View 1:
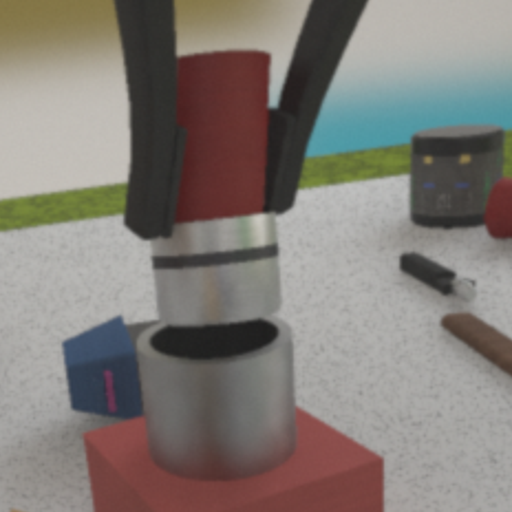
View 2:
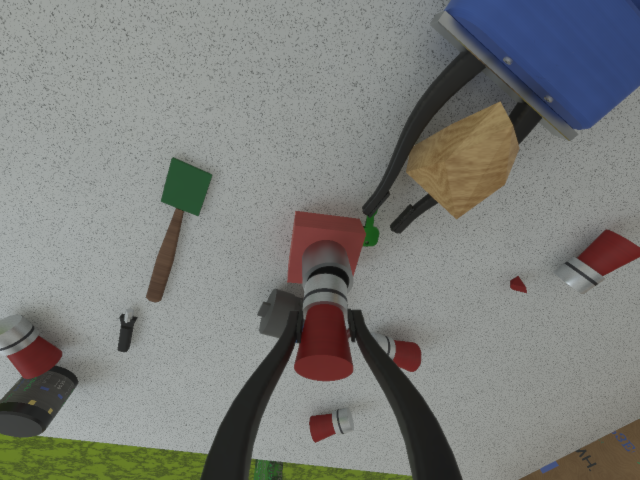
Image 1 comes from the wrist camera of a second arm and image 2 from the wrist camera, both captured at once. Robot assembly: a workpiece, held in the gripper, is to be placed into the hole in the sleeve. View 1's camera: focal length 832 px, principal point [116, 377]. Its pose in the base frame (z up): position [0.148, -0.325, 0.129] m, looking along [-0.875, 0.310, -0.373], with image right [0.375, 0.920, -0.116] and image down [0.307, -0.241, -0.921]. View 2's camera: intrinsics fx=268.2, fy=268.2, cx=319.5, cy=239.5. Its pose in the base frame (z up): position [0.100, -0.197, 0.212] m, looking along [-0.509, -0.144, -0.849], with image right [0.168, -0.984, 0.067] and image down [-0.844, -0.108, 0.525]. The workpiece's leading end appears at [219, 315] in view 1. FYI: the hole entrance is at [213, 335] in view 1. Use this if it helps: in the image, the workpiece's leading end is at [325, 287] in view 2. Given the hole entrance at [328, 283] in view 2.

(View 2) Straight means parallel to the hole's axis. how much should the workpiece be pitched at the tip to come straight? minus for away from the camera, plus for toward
-9°
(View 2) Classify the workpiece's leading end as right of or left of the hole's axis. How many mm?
left, 2.1 mm
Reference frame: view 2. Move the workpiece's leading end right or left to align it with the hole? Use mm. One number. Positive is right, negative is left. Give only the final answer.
2.1
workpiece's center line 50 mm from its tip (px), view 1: [201, 107]
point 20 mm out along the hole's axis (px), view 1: [207, 257]
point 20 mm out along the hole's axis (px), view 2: [330, 302]
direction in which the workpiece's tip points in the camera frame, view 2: [0.04, -0.66, 0.75]
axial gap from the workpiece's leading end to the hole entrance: 4.8 mm
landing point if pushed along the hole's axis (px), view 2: [325, 282]
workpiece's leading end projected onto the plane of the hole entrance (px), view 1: [221, 333]
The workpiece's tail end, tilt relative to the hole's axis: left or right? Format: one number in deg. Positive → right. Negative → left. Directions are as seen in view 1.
-1
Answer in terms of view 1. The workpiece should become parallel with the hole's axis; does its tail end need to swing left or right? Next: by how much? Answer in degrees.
right, 1°
